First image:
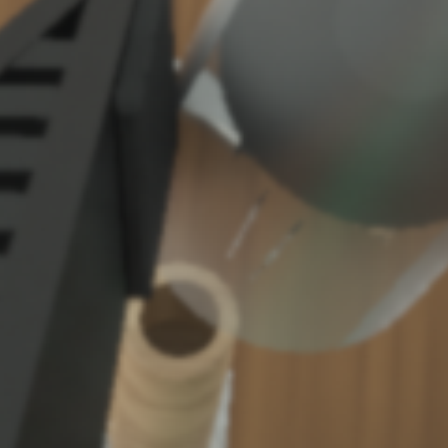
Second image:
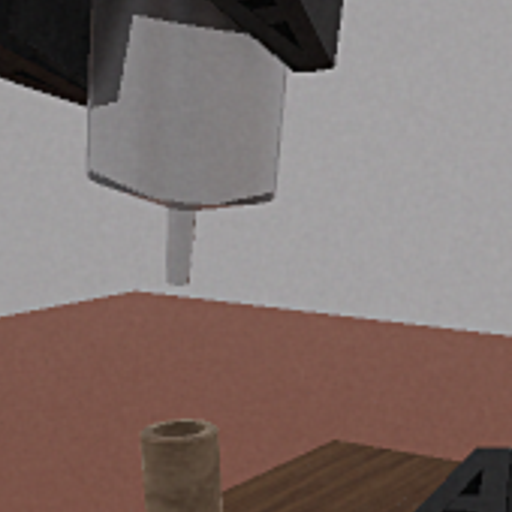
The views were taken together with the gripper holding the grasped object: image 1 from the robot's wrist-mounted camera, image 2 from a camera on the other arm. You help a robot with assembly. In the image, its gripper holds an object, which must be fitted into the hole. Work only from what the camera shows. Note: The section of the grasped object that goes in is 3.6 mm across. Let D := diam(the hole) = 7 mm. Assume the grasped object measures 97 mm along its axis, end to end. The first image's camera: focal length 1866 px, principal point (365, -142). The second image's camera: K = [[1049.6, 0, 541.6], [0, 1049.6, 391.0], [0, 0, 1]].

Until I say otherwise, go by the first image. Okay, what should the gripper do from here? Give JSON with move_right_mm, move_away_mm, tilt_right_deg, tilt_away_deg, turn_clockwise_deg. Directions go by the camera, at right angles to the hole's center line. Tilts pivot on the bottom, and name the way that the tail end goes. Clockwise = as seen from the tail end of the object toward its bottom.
{"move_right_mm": -4.3, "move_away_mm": 2.6, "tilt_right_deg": -9, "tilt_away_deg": -1, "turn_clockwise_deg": 0}
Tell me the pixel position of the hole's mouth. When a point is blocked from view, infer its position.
(179, 318)
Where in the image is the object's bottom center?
(245, 261)
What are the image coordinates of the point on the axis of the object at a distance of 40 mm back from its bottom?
(416, 16)
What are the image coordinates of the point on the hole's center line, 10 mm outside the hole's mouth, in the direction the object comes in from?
(186, 274)
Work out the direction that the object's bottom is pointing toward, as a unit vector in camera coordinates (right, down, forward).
[-0.30, 0.53, 0.79]
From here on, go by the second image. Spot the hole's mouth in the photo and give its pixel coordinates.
(179, 429)
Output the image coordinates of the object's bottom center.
(177, 282)
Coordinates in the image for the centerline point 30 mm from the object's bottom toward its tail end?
(192, 39)
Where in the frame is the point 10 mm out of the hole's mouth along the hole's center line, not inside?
(174, 358)
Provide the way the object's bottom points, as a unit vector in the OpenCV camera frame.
[-0.17, 0.93, 0.32]
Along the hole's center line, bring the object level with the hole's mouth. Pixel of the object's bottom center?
(187, 439)
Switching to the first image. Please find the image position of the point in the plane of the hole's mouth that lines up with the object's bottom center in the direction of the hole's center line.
(223, 356)
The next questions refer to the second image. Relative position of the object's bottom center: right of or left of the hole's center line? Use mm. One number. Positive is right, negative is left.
1.0
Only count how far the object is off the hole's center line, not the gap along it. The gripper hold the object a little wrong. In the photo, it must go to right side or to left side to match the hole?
Left side
